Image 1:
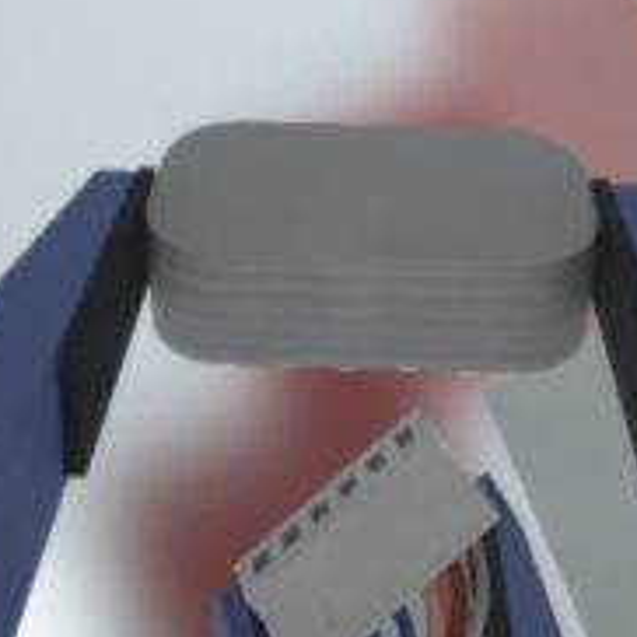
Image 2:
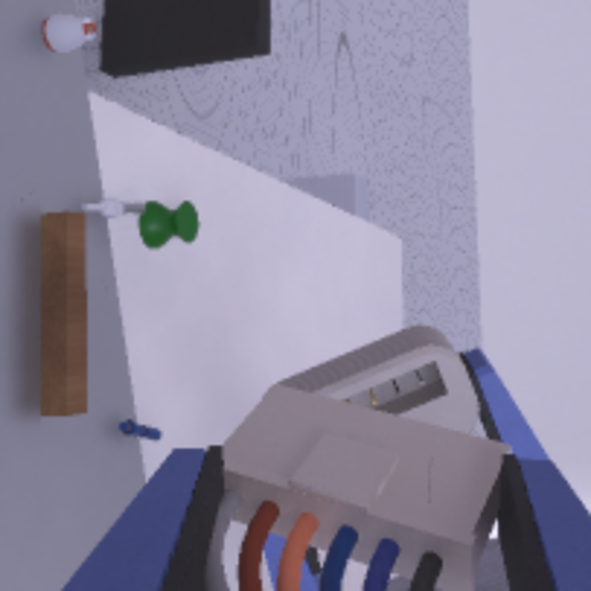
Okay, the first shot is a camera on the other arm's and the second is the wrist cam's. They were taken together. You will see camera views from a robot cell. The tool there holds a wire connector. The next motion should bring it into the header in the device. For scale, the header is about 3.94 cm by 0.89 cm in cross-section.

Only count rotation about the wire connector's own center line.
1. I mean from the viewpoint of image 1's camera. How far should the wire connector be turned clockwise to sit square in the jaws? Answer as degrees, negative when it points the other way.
-2
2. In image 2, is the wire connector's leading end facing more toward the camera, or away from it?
away
